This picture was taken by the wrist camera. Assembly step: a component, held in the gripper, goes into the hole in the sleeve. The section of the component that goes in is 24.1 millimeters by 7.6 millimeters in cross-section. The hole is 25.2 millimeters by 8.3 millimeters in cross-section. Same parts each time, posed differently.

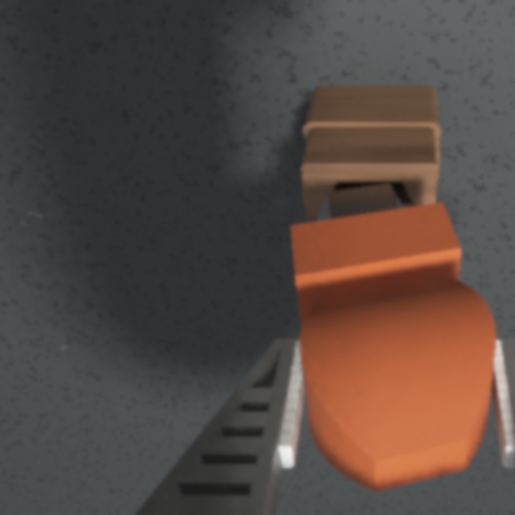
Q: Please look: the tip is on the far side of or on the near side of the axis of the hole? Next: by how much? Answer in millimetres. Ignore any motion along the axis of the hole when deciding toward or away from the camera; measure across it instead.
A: near side, 2 mm
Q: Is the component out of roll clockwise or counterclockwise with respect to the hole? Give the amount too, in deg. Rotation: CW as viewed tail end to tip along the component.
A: 0.0°

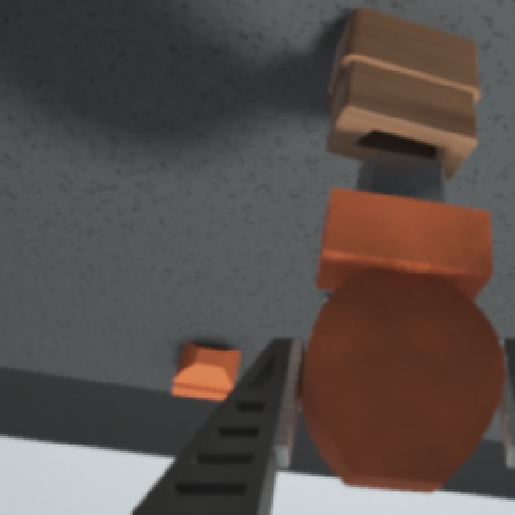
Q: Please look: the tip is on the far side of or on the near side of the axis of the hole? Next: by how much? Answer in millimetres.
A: near side, 2 mm
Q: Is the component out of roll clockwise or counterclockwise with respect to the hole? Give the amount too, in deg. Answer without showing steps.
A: counterclockwise, 8.0°

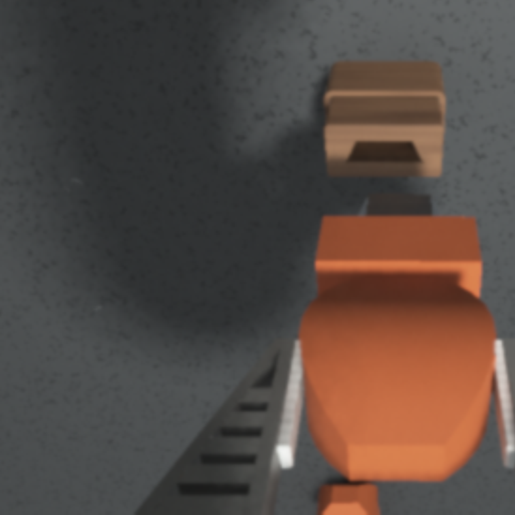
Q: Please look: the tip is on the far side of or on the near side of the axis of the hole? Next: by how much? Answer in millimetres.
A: near side, 2 mm
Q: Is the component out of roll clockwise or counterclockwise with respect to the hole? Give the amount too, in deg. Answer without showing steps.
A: 0.0°

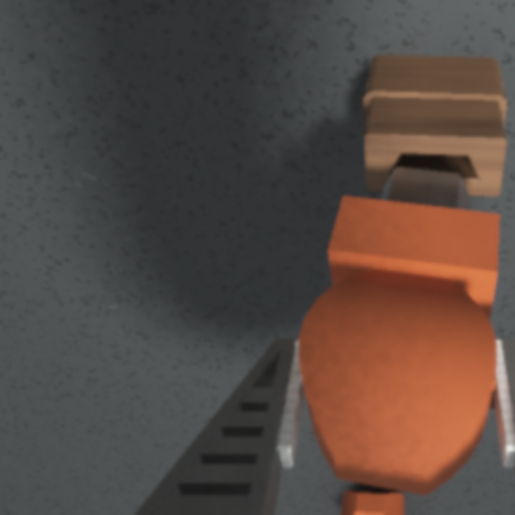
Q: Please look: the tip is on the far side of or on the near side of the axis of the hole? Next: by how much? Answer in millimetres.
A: far side, 2 mm
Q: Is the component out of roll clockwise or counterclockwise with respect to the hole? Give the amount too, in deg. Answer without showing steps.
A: 0.0°

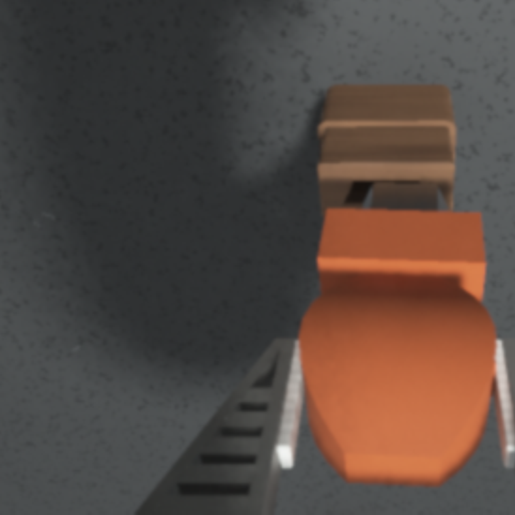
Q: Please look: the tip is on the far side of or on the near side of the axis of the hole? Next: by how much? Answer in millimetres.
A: near side, 2 mm
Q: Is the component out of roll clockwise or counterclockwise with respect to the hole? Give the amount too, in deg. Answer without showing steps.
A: clockwise, 0.3°

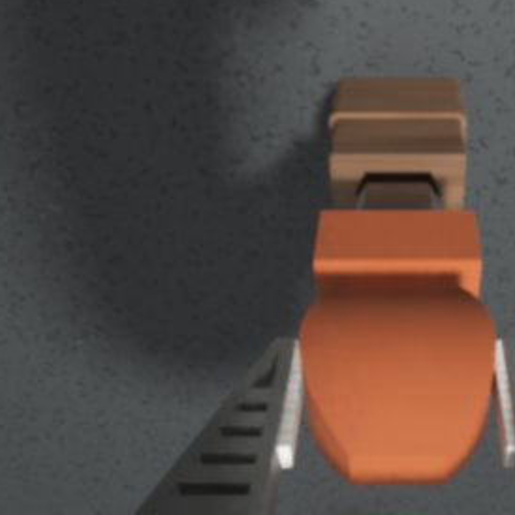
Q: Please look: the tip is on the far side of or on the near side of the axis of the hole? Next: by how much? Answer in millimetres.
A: 0 mm
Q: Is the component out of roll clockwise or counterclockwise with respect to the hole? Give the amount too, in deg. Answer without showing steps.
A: 0.0°

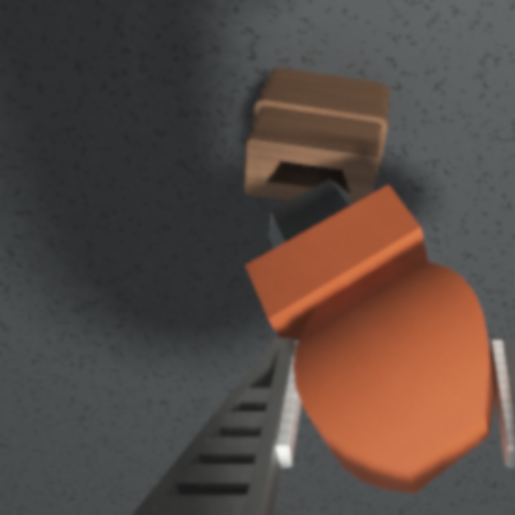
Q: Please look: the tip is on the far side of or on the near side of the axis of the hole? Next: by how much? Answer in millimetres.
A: near side, 4 mm
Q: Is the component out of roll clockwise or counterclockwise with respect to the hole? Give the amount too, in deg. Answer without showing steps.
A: counterclockwise, 21.4°

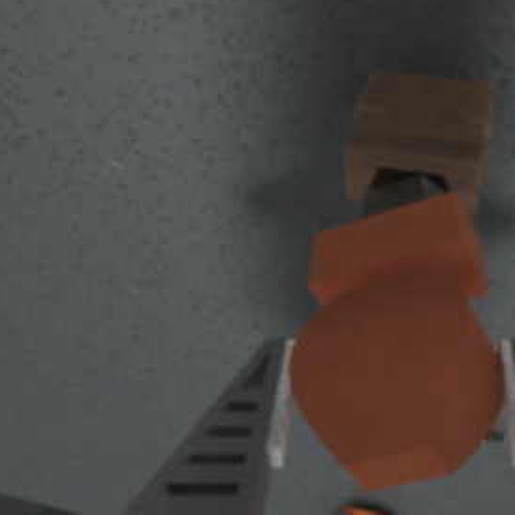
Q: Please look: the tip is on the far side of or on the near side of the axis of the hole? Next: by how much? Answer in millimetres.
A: far side, 2 mm
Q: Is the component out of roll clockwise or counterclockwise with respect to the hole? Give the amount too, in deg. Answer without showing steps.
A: counterclockwise, 22.5°
